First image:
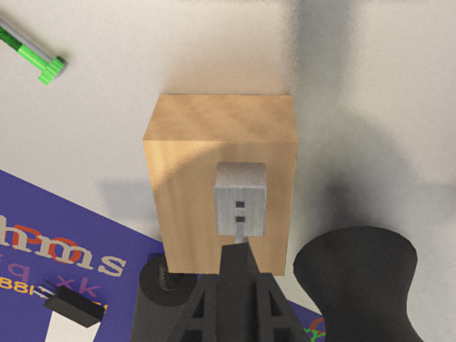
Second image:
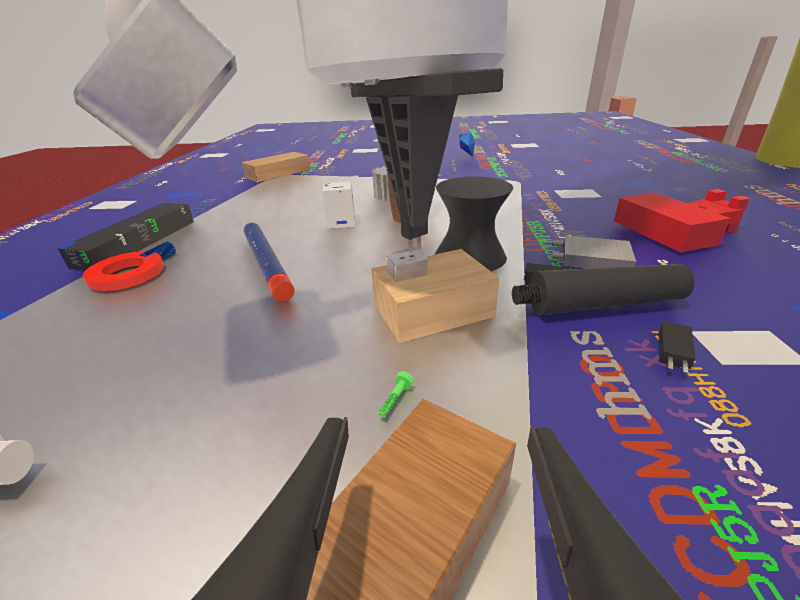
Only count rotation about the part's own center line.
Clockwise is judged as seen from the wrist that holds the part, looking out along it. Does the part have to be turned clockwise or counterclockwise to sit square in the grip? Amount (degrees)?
clockwise, 14.5 degrees
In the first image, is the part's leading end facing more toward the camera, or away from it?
away
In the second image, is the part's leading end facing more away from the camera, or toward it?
away
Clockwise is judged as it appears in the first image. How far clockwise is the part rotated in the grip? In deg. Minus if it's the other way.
-14.5
